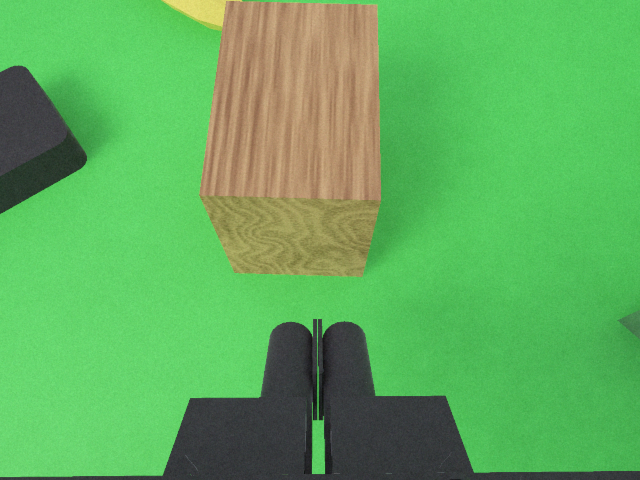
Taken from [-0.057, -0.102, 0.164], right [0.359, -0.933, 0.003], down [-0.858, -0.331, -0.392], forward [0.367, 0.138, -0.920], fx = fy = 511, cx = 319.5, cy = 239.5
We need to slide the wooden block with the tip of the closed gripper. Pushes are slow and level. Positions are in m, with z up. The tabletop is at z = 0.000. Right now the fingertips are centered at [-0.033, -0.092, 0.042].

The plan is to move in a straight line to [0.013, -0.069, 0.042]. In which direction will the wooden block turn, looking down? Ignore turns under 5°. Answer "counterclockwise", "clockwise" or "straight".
straight
